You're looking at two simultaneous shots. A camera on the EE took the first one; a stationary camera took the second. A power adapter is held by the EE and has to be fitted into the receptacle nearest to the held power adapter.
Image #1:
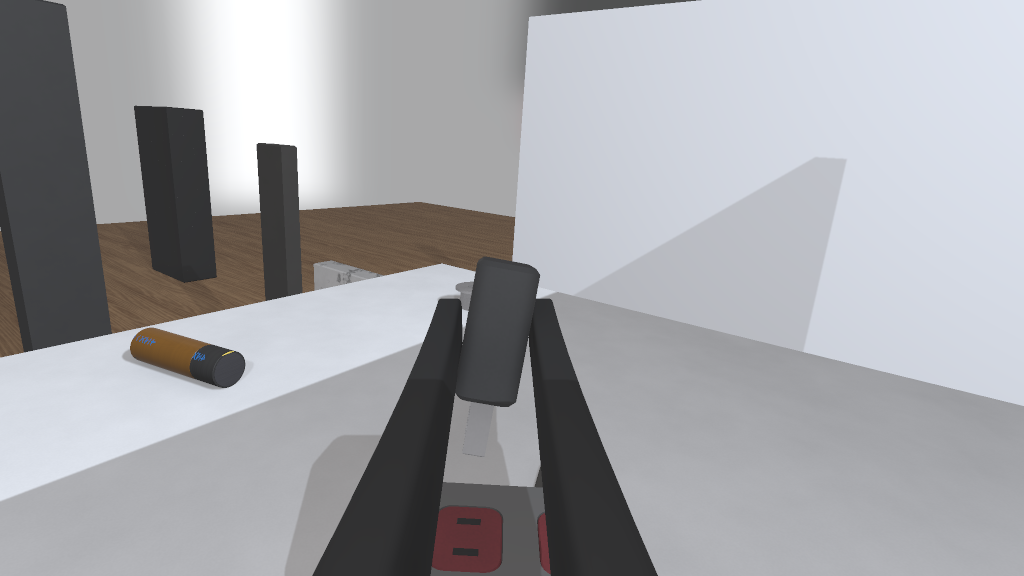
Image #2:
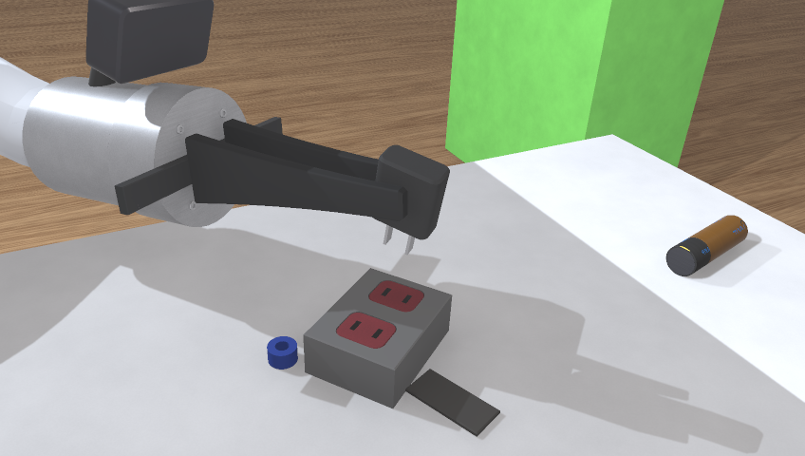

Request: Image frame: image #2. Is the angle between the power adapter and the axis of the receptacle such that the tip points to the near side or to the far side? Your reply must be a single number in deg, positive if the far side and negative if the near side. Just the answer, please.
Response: 10.9
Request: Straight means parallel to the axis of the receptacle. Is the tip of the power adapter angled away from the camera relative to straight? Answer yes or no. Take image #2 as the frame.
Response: yes
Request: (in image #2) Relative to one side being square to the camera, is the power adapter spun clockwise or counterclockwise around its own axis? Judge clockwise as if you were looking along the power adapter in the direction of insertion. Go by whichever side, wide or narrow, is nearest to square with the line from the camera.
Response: clockwise
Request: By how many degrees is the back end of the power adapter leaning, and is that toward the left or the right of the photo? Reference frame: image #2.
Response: 6.6°, toward the right.
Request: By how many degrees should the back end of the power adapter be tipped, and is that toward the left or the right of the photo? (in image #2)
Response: 6.6°, toward the left.
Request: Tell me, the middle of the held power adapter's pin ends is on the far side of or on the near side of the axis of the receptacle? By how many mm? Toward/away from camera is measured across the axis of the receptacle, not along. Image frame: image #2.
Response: near side, 0.4 mm
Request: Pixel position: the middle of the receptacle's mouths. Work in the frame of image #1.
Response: (467, 536)
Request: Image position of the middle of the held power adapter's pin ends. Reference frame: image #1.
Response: (473, 446)
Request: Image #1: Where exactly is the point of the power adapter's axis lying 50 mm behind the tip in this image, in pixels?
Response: (505, 277)
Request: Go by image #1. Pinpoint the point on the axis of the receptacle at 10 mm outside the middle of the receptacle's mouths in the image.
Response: (468, 508)
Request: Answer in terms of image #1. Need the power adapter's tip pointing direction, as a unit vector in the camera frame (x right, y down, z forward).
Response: [-0.18, 0.98, 0.07]
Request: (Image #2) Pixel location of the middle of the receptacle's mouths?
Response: (396, 295)
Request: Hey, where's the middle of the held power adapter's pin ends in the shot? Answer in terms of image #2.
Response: (397, 246)
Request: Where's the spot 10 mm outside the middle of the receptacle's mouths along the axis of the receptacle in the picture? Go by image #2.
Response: (397, 280)
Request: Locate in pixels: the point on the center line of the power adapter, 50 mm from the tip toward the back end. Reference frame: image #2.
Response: (413, 170)
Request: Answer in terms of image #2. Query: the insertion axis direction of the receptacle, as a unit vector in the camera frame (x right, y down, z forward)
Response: [-0.04, 0.86, 0.51]
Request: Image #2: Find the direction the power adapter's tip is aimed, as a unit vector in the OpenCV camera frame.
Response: [-0.15, 0.73, 0.66]
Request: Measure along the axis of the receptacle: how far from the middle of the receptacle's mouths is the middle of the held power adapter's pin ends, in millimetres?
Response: 31.7 mm
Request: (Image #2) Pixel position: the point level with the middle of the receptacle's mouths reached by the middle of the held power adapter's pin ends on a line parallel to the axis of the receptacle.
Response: (395, 295)
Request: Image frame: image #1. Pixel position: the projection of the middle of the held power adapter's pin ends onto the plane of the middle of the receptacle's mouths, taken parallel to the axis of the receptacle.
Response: (469, 536)
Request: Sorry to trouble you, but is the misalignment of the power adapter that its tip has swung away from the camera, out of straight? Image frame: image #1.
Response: No
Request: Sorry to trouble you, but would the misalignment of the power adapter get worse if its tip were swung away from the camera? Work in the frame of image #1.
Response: No
